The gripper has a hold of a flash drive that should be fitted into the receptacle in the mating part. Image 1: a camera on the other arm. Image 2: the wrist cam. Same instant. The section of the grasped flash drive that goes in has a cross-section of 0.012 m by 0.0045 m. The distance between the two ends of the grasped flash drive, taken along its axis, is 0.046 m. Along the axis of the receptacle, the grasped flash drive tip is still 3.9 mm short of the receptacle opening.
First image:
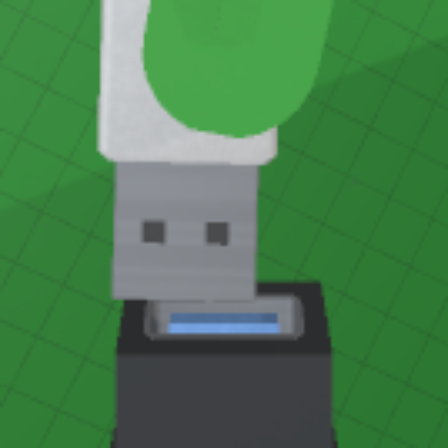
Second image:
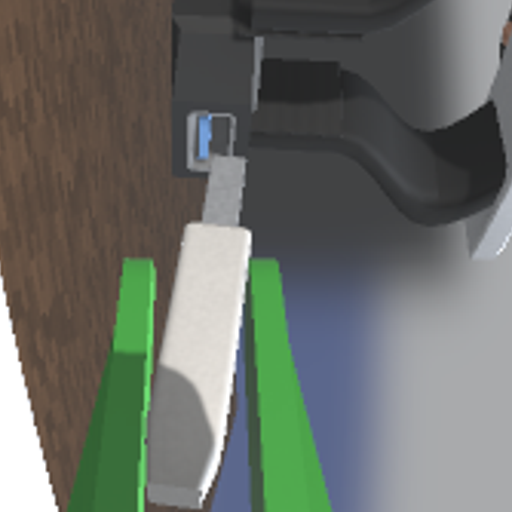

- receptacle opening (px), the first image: (223, 315)
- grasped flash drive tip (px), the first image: (184, 289)
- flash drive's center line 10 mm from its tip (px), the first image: (187, 169)
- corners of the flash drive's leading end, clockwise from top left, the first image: (116, 274), (253, 278), (255, 305), (111, 301)
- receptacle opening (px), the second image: (210, 143)
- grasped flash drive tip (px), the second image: (227, 180)
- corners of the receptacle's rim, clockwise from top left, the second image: (191, 114), (231, 116), (227, 170), (190, 167)
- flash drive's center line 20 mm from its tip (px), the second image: (208, 304)
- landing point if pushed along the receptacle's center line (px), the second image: (228, 158)
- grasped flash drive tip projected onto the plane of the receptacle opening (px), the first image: (184, 334)

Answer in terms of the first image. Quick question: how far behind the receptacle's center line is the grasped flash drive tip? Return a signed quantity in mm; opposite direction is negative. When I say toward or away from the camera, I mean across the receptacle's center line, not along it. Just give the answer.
-2.6

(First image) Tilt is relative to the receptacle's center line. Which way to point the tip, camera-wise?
Away from the camera.

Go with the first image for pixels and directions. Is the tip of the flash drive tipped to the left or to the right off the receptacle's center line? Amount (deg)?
2 degrees left

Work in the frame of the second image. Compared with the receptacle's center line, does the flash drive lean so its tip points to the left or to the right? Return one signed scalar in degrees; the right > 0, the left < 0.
4

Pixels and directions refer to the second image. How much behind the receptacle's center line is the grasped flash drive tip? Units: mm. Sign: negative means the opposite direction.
3.4

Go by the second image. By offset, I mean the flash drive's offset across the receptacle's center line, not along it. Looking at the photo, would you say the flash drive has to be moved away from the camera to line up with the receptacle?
No
